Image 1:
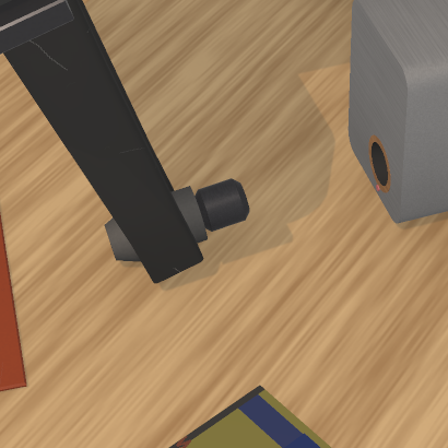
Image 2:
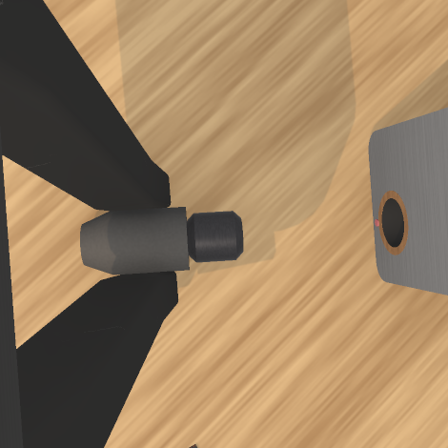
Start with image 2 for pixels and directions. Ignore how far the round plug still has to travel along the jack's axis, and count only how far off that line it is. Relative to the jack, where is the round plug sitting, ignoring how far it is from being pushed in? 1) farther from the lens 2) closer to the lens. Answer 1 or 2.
1

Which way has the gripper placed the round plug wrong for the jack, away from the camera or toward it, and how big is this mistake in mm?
Away from the camera, 0.7 mm.

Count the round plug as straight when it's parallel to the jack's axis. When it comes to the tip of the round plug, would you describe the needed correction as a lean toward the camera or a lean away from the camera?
Away

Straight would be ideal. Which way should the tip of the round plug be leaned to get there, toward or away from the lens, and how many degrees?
Away from the lens, 8°
